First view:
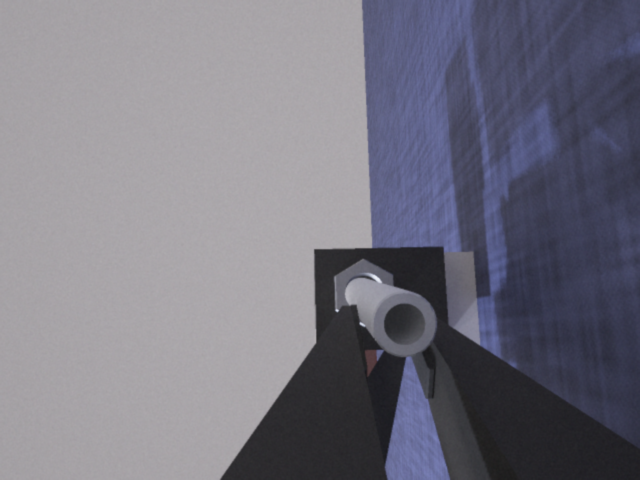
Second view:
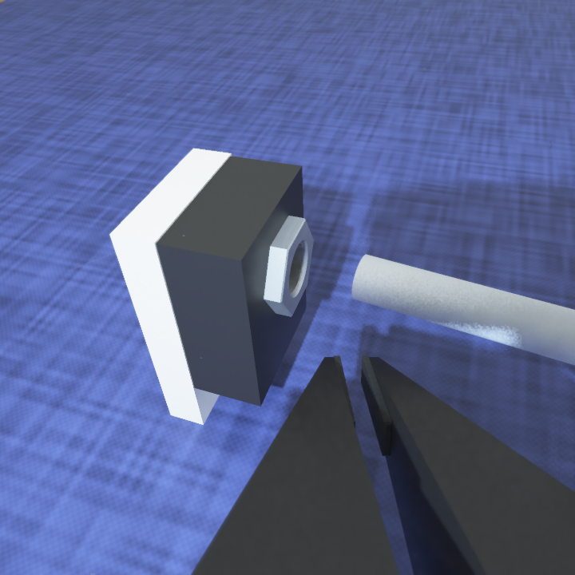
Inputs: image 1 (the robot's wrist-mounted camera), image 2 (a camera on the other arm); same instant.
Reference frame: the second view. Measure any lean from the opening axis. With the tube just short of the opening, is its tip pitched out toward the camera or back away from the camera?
Back away from the camera
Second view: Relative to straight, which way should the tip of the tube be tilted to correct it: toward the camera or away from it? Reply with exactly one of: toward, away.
toward
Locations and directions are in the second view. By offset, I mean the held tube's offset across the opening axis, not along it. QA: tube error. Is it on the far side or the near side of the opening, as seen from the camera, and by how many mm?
Near side, 3.5 mm
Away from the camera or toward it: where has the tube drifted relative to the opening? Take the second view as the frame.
Toward it
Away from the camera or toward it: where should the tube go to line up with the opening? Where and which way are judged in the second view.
Away from it
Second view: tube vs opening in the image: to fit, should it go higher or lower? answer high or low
low
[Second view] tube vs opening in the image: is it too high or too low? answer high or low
high
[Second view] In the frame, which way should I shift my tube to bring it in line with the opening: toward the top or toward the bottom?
bottom
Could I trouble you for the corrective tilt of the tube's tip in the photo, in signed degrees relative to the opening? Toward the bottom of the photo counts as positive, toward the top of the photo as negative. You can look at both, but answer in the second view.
+5°
